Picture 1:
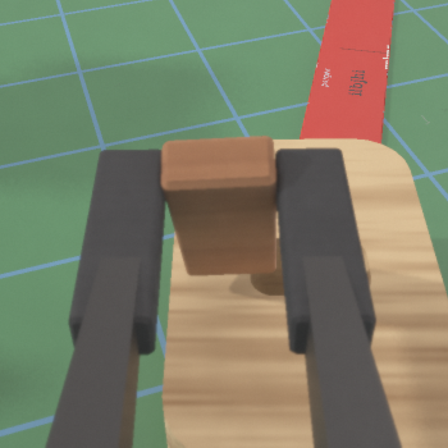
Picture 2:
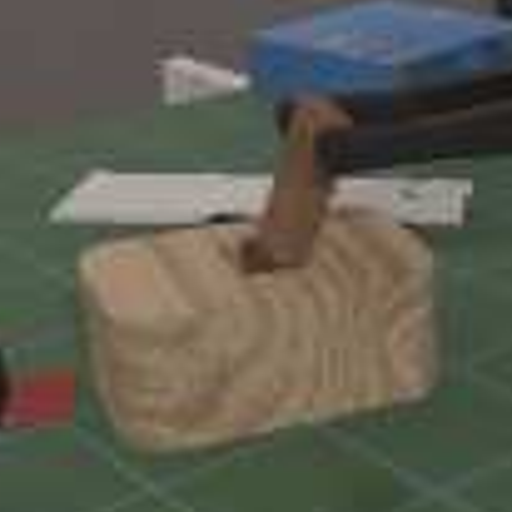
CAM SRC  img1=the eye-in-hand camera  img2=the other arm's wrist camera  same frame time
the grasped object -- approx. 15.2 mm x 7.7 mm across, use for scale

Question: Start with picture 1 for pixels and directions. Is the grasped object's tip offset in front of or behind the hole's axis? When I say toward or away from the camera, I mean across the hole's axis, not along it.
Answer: In front

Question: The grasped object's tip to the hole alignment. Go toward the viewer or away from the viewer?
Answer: Away

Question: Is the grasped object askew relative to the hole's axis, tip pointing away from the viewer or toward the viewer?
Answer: Away

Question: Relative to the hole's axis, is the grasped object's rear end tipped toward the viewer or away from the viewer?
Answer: Toward
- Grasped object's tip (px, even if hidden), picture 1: x=230, y=255
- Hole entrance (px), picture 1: x=309, y=265
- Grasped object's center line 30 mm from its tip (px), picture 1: x=219, y=170
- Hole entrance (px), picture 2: x=254, y=255
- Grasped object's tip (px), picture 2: x=281, y=254
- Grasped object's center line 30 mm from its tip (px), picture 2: x=322, y=121
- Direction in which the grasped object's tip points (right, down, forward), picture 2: [-0.32, 0.90, 0.29]
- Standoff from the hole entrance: 5 mm
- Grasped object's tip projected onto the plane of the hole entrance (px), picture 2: x=282, y=276
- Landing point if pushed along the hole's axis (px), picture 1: x=231, y=274

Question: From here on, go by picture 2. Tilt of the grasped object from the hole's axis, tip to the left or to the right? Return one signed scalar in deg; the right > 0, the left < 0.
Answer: -20.0

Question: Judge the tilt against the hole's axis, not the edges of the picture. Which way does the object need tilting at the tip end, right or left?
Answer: Right
